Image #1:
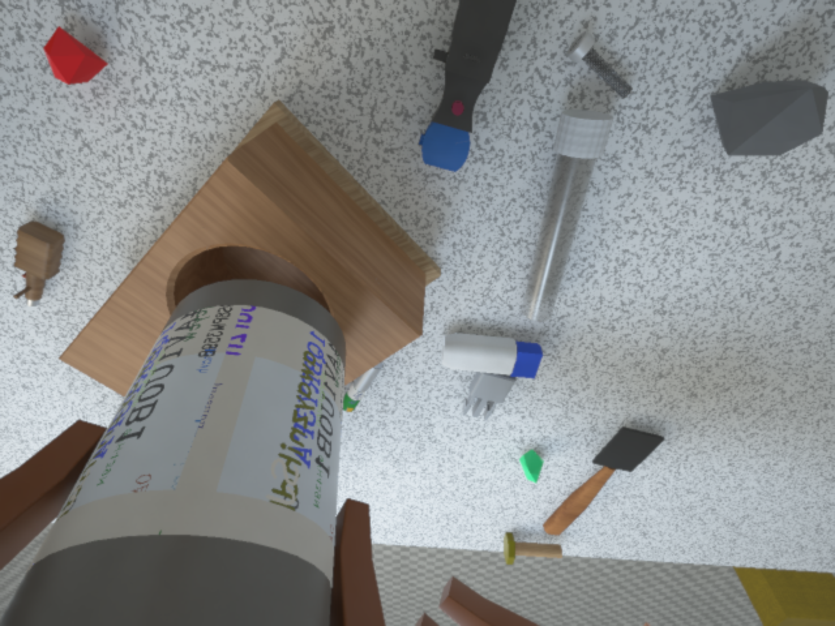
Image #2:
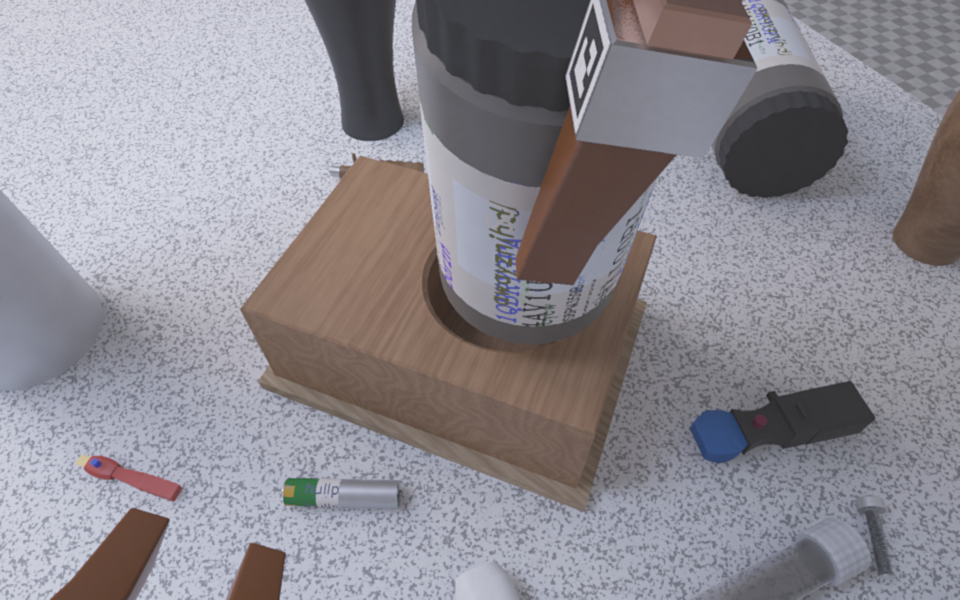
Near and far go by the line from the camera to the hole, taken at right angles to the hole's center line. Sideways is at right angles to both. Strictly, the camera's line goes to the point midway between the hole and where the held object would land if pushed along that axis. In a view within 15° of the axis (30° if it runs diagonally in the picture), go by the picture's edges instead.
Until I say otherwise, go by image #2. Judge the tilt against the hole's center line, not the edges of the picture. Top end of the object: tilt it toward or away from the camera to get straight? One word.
away
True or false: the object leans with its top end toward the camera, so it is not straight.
True
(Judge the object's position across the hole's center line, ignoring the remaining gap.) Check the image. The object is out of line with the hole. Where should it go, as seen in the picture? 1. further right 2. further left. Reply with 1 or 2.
2
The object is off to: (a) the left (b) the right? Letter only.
b
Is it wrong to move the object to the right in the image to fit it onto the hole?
Yes
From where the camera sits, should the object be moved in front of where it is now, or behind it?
behind
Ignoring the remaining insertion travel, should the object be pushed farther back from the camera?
Yes.
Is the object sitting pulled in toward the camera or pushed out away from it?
Pulled in toward the camera, 7.8 mm.
